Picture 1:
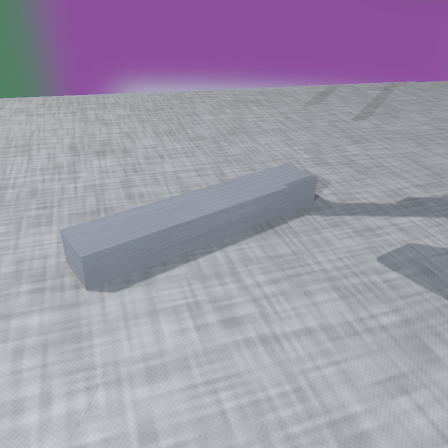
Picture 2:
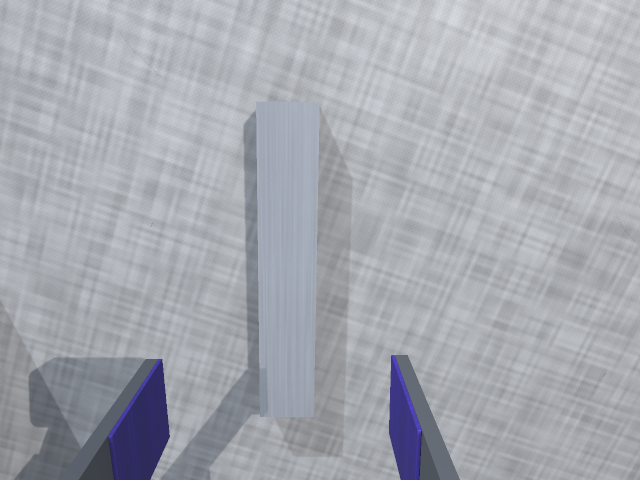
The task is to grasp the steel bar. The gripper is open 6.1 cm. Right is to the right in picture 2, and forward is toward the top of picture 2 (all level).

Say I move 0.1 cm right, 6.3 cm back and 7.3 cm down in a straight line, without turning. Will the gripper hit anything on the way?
No
